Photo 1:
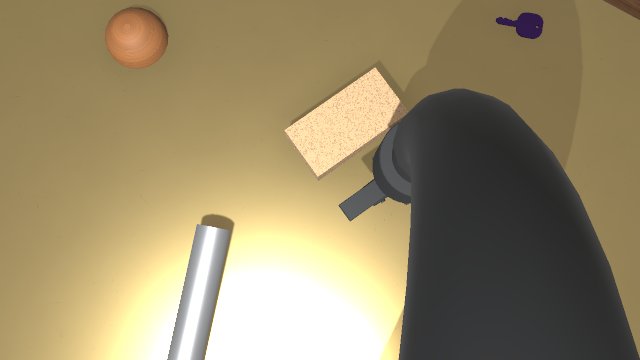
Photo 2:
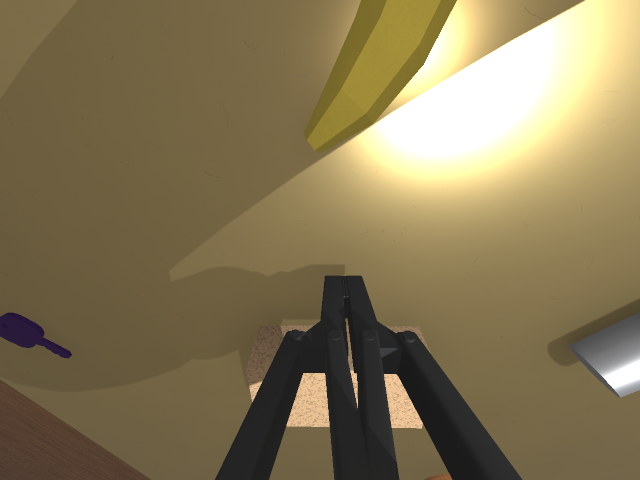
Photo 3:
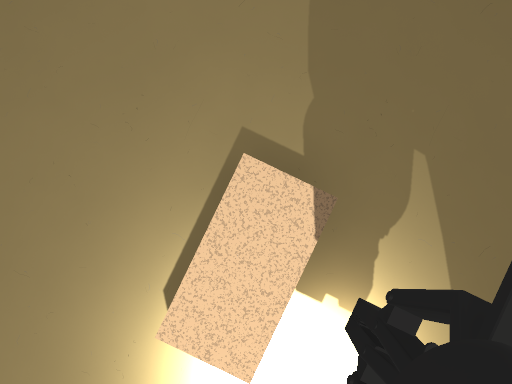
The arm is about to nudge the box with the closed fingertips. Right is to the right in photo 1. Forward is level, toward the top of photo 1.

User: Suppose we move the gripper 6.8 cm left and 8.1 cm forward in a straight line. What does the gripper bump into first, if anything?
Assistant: The box
